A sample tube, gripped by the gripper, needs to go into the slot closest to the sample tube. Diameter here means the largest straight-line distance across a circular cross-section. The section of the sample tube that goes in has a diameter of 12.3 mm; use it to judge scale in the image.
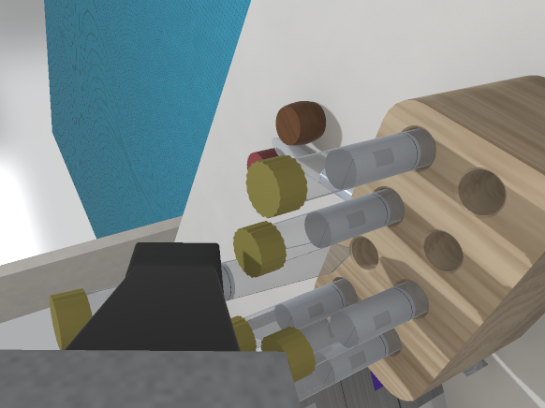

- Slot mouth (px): [363, 254]
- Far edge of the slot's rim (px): [352, 258]
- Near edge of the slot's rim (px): [375, 250]
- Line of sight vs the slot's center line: 48°
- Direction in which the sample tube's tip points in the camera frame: [0.89, -0.16, 0.42]
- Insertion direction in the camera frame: [0.88, -0.25, 0.41]
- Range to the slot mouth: 18.8 cm
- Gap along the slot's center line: 9.6 mm
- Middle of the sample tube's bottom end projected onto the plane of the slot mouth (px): [367, 244]
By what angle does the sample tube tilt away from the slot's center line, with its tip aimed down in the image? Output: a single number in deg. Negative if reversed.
5
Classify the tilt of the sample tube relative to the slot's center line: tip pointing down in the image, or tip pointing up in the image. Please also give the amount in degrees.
5° down
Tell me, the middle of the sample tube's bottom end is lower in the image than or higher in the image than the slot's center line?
Higher
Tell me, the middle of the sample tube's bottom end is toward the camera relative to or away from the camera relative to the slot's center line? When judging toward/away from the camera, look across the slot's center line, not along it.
Toward
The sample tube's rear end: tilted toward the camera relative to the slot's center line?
Yes
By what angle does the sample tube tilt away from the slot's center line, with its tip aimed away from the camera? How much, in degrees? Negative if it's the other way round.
2
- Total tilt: 5°
